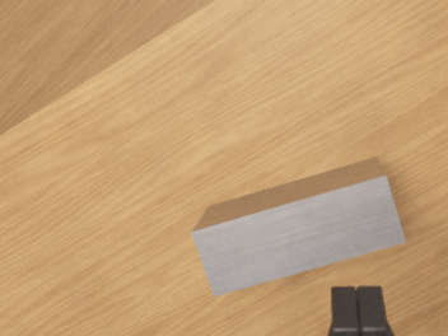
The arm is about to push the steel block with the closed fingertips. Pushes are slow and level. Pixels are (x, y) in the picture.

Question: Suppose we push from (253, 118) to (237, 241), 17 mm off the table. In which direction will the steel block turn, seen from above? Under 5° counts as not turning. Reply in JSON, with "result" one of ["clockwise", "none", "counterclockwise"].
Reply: {"result": "counterclockwise"}
